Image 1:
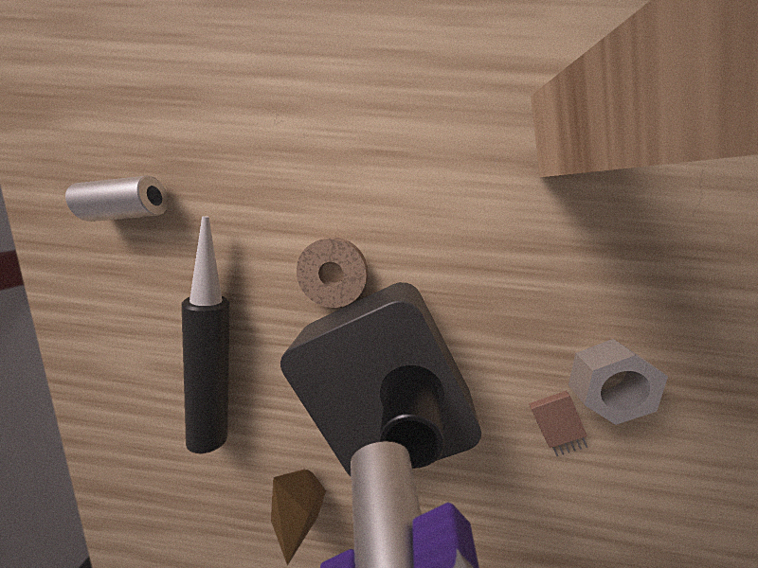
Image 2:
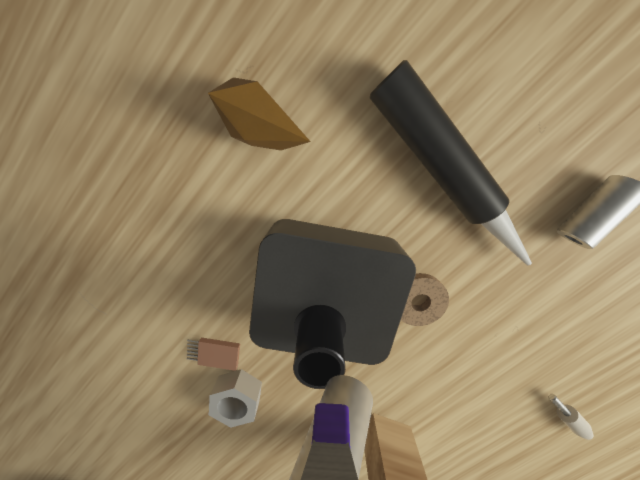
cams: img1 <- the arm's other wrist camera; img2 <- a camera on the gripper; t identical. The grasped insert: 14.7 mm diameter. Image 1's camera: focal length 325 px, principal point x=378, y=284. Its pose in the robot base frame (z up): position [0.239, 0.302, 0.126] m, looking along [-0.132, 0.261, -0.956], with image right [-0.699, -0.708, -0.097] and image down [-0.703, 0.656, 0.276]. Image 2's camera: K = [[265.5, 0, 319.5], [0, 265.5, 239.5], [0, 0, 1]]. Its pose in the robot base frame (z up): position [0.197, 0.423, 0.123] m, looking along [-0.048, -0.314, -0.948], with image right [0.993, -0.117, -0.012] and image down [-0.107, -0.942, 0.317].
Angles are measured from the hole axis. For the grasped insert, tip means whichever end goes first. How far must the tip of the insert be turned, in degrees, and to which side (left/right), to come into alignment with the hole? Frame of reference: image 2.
19 degrees, left

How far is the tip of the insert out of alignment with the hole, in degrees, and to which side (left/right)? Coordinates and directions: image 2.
19 degrees, right

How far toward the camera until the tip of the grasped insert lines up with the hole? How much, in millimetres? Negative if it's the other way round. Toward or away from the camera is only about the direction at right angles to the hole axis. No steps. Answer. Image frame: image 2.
-2

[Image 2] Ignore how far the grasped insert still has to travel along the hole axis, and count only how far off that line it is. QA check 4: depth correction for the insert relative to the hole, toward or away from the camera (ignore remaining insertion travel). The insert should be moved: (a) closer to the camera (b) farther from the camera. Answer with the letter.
b
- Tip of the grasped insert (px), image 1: x=380, y=460
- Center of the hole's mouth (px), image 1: x=411, y=443
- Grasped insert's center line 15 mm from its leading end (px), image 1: x=388, y=529
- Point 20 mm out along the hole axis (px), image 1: x=411, y=507
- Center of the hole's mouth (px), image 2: x=319, y=369
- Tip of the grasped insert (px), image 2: x=349, y=394
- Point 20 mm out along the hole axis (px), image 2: x=318, y=424
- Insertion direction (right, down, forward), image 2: [0.01, -0.32, 0.95]
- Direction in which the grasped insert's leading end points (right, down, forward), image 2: [0.34, -0.31, 0.89]
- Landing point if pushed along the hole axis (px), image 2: x=345, y=363
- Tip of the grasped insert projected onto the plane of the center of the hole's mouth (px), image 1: x=384, y=425

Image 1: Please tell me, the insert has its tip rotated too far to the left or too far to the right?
Too far to the left.

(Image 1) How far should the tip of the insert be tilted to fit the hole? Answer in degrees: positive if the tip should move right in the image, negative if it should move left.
+13°

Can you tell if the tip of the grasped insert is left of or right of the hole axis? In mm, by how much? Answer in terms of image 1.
Left, 8 mm
